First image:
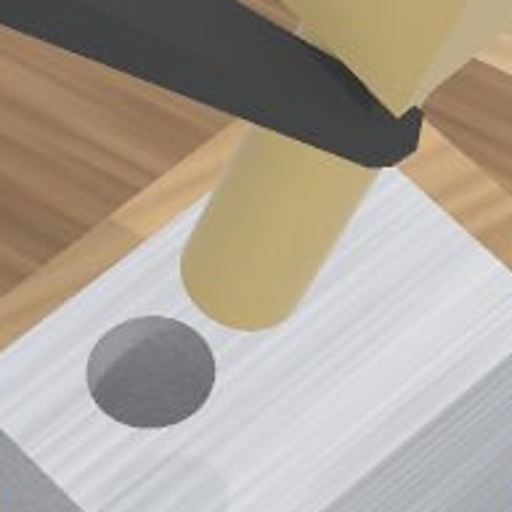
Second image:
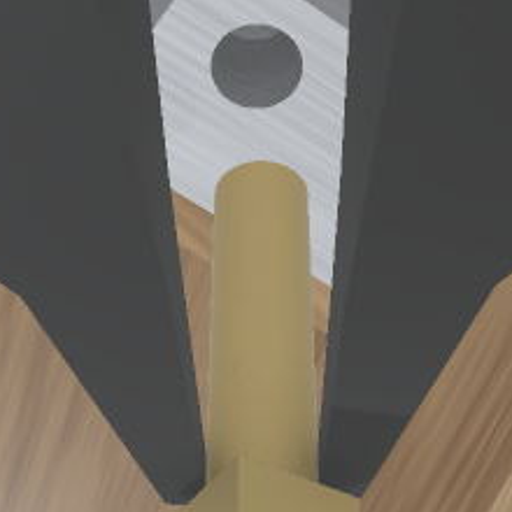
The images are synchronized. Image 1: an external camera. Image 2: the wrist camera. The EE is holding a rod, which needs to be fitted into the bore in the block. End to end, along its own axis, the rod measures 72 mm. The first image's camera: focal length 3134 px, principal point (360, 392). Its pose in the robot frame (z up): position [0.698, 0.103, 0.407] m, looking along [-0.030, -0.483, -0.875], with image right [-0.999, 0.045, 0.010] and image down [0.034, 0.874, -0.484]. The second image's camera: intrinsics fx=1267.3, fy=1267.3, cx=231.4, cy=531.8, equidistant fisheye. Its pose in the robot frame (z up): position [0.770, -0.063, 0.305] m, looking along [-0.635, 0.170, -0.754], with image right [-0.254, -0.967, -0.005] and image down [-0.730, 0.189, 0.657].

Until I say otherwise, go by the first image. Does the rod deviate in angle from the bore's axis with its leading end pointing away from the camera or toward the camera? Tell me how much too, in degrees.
away, 5 deg
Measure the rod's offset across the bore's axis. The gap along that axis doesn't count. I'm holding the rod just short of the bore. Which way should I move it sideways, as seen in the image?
Left.
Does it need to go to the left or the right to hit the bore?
left
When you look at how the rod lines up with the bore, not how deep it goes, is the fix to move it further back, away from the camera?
Yes
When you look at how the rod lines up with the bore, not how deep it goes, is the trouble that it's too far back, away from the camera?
No
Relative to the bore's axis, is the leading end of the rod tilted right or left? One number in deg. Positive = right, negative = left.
-15
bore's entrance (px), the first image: (150, 371)
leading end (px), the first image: (242, 272)
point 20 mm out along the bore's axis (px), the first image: (140, 266)
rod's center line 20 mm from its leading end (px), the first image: (299, 172)
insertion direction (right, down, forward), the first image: [-0.01, 0.48, 0.87]
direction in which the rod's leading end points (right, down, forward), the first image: [-0.28, 0.41, 0.87]
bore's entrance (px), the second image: (256, 66)
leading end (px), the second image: (261, 195)
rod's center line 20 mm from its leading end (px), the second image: (261, 310)
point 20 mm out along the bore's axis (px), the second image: (258, 120)
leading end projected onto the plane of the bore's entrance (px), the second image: (258, 130)
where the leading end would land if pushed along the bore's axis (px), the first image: (247, 386)
